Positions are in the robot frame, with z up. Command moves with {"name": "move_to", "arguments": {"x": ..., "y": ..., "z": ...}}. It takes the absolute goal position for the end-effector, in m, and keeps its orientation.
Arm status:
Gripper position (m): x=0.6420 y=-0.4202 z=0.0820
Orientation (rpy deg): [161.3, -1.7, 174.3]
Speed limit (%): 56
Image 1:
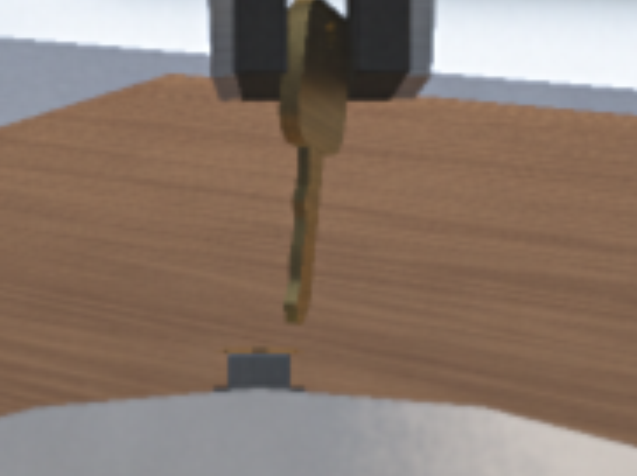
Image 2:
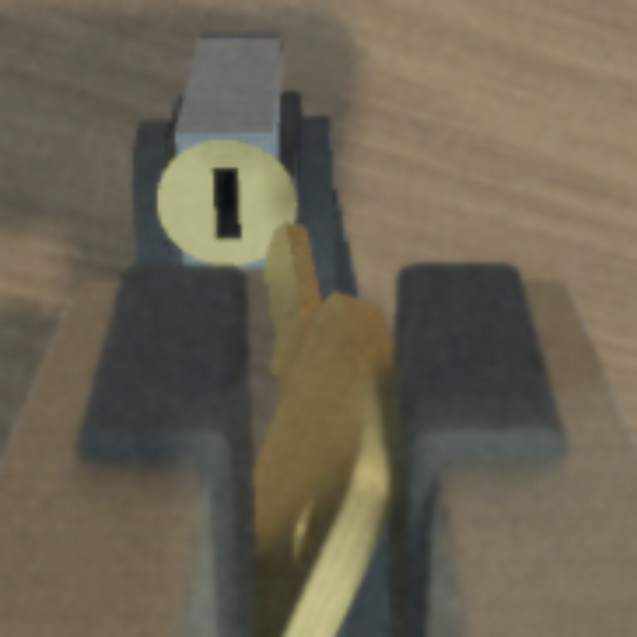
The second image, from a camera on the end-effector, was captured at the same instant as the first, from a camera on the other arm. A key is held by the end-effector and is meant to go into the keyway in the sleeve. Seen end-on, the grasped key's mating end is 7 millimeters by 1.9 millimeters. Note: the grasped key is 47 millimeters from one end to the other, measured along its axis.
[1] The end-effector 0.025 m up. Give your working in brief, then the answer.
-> Now at x=0.6420 y=-0.4202 z=0.0820
Move by x=0.0000 y=0.0000 z=0.0250
x: 0.6420 + 0.0000 = 0.6420
y: -0.4202 + 0.0000 = -0.4202
z: 0.0820 + 0.0250 = 0.1070
So: {"name": "move_to", "arguments": {"x": 0.6420, "y": -0.4202, "z": 0.1070}}
